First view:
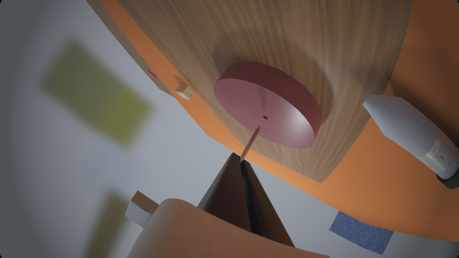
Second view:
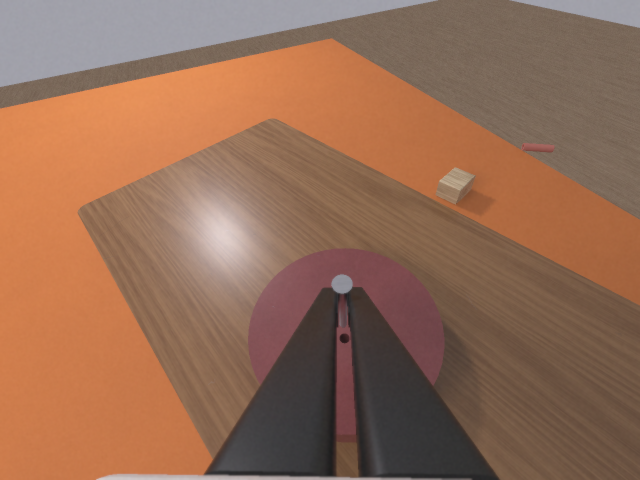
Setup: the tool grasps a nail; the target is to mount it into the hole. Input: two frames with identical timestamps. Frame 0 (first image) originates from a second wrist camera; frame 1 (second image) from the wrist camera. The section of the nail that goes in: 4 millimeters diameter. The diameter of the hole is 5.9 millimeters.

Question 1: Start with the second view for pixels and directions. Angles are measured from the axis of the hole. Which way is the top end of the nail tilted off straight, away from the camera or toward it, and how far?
Toward the camera, 6 degrees
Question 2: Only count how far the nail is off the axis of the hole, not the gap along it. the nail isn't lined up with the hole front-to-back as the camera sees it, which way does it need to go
forward, toward the camera
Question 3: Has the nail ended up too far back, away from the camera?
Yes
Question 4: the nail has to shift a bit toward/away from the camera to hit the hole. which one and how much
toward, 2 mm
